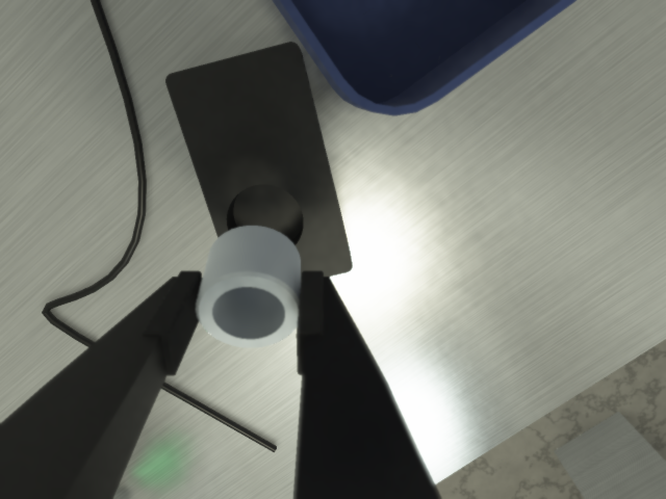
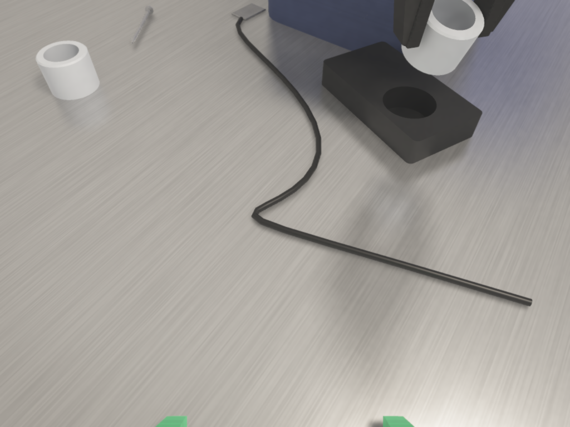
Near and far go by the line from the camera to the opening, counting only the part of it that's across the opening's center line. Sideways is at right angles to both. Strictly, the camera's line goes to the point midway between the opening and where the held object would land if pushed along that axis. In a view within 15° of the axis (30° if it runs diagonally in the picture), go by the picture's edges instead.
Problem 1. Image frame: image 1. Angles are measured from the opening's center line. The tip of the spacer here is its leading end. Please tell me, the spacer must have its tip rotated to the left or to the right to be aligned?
To the right.
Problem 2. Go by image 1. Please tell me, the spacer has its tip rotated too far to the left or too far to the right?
Too far to the left.
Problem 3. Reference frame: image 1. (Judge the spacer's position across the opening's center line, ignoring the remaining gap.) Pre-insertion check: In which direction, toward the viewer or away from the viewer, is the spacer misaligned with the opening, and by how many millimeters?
Away from the viewer, 5 mm
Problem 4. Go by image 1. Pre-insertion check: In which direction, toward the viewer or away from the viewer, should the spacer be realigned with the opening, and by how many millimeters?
Toward the viewer, 5 mm
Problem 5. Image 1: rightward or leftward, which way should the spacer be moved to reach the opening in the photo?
leftward
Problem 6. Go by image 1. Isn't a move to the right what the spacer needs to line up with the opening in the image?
No
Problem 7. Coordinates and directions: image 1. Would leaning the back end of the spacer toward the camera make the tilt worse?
No
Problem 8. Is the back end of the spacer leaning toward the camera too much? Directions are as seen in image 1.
No
